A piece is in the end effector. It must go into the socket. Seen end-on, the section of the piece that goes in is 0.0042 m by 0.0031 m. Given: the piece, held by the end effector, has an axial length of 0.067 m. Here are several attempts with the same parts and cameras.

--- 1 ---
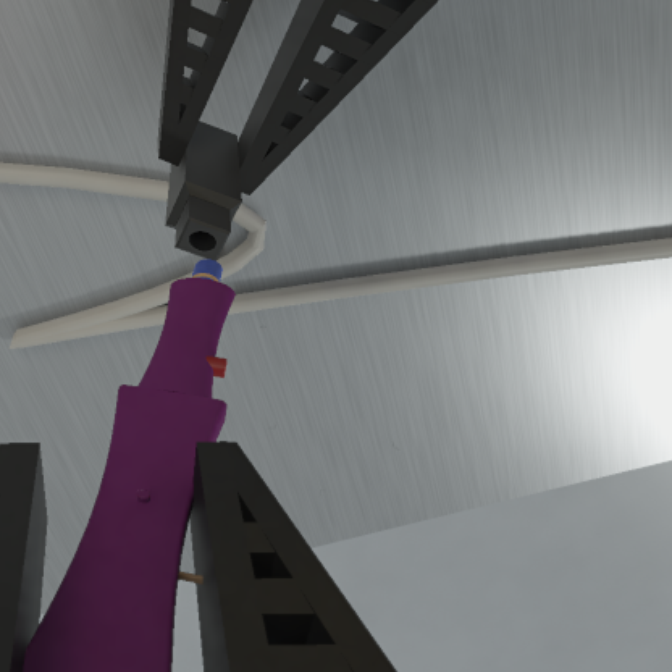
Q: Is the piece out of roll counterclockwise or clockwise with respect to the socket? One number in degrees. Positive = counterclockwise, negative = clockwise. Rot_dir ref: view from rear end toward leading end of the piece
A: +19.2

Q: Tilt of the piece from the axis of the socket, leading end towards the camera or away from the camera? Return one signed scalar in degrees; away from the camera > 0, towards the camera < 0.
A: +2.6

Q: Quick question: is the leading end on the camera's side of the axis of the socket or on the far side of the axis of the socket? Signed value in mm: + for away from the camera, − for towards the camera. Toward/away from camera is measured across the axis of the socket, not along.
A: +0.4
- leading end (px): [208, 267]

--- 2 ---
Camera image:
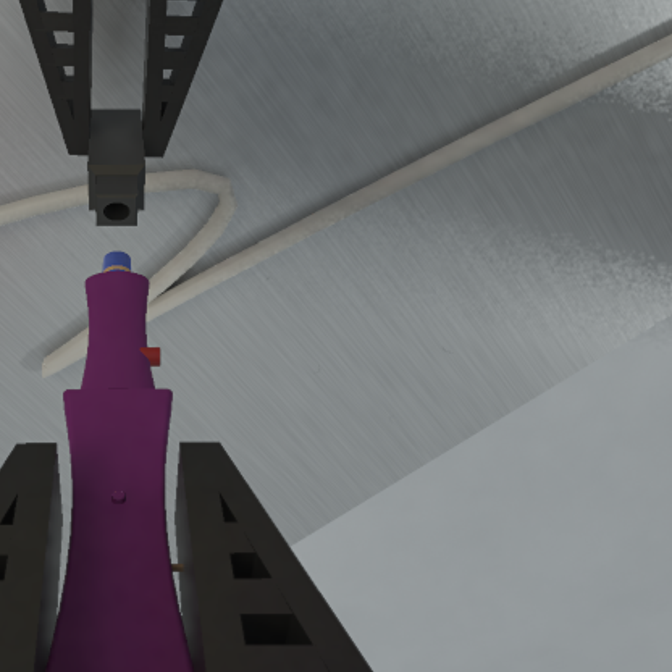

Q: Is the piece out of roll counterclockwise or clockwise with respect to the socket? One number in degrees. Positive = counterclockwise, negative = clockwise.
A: 0.0

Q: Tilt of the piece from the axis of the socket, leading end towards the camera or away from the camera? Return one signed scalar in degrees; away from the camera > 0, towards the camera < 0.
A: 0.0

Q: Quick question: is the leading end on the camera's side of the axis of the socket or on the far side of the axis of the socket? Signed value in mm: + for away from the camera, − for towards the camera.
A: 0.0
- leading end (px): [117, 259]
